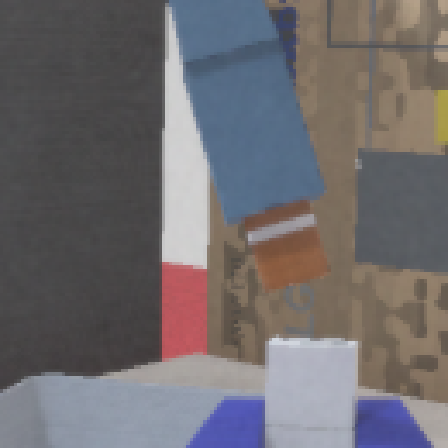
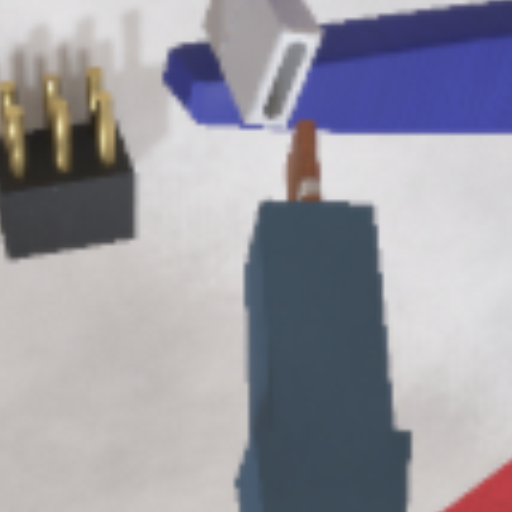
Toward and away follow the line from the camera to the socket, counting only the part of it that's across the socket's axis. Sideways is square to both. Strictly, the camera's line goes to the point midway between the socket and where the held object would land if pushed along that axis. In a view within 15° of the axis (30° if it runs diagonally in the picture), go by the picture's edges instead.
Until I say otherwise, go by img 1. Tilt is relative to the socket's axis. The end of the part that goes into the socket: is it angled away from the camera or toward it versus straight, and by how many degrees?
Toward the camera, 9°
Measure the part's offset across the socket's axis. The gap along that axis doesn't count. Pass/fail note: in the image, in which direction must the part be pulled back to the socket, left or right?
Right
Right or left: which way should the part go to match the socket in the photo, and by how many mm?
Right, 2.7 mm
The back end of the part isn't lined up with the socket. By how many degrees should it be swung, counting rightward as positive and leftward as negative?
+19°
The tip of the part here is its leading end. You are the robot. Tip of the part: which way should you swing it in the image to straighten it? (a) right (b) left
b
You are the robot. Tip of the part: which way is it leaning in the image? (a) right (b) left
a
